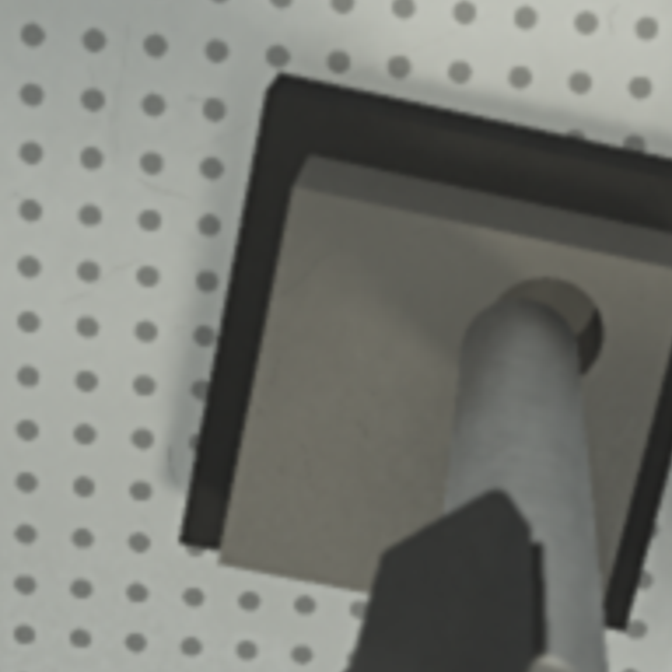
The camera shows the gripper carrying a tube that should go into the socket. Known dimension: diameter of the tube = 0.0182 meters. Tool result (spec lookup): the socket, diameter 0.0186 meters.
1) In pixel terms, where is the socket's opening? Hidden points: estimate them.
(544, 333)

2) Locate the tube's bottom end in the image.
(519, 353)

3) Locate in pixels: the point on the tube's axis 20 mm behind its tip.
(518, 405)

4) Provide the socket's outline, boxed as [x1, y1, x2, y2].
[484, 277, 603, 389]

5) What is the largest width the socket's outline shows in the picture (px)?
119

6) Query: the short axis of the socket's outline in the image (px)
111

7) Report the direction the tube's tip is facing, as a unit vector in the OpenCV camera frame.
[-0.01, -0.23, 0.97]

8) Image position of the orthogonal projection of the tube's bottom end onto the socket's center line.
(544, 337)

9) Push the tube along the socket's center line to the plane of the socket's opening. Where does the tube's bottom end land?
(519, 349)

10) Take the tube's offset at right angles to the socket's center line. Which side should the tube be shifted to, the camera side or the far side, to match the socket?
The camera side, 2.5 mm.

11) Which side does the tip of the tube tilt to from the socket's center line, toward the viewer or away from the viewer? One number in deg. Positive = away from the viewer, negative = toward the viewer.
1
